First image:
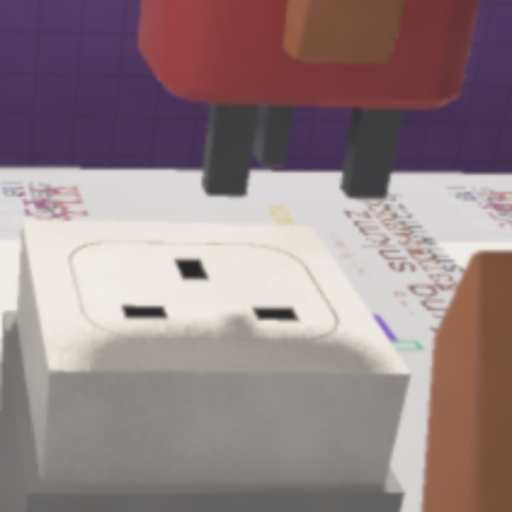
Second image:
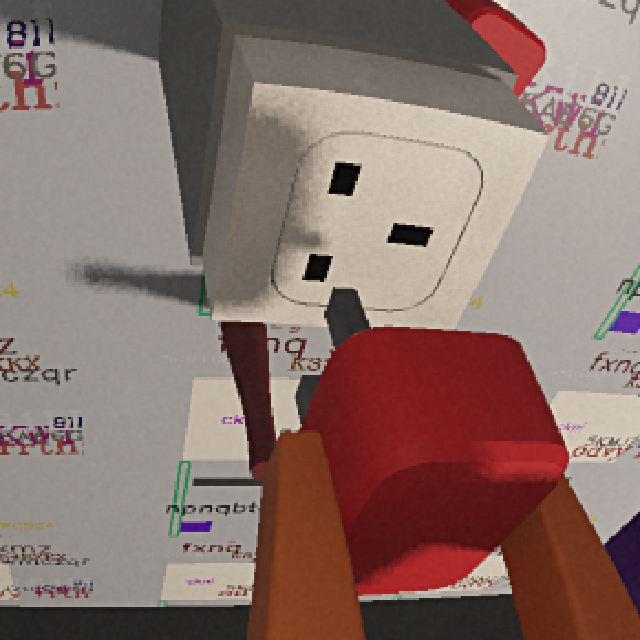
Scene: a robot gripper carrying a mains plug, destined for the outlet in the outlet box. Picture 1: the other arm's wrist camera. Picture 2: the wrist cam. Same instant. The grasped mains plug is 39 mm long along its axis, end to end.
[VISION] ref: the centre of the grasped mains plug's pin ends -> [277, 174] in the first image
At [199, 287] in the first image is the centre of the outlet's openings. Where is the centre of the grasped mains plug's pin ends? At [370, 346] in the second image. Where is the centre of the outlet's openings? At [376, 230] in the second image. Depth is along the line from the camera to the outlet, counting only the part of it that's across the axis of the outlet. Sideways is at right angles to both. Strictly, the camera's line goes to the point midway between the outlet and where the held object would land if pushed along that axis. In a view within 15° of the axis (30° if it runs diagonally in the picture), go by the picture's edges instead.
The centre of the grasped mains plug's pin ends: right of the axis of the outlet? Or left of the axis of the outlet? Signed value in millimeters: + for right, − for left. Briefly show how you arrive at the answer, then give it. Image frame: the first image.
Leading end at [277, 174], outlet at [199, 287]
Gap along the axis ≈ 22.4 mm
Pushed straight in, it lands at [258, 299]
Its miss has a component of 59.8 px right
Scale that way ≈ 5.93 px/mm
Offset = 59.8 / 5.93 = 10.1 mm
Answer: 10.1

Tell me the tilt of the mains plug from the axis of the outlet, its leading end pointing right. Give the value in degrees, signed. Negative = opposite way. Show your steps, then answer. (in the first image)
Leading end at [277, 174]
10 mm back along its center line: [286, 113]
If it were straight, that would be at [287, 114]
The difference has a component of 1.0 px left
At about 6.45 px/mm, that's 1.0 / 6.45 = 0.2 mm
Its tail end leans asin(0.2 / 10) = 1° that way, so its leading end points right
Answer: 1

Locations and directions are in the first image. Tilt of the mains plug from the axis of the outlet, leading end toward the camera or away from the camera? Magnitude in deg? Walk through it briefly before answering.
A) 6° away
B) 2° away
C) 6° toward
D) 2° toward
If it were straight, the mains plug would be seen about 70° from end-on
It's seen about 72° from end-on
Its tail end leans 72 - 70 = 2° away from the camera, so its leading end points toward the camera
Answer: D

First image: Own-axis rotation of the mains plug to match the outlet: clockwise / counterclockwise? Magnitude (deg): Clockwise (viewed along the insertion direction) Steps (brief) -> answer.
Across its leading end, its midline runs from [191, 172] to [363, 176]
Matched to the outlet, that would run from [191, 172] to [363, 176]
So it's rolled about 0°
Answer: 0°

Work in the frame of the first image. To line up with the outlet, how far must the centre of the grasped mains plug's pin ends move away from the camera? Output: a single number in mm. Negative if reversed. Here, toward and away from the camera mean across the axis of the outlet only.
1.6

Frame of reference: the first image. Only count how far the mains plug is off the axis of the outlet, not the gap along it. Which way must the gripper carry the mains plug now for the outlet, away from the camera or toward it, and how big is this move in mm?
Away from the camera, 1.6 mm.
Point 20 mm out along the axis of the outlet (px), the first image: [214, 177]
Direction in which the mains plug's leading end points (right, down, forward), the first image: [-0.06, 0.89, 0.46]
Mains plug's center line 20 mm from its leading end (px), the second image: [400, 436]
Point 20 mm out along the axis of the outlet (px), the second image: [405, 302]
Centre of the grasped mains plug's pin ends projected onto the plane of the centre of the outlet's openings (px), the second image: [343, 264]

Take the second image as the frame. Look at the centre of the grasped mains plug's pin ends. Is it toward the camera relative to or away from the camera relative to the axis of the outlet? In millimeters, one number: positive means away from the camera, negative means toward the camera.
5.6
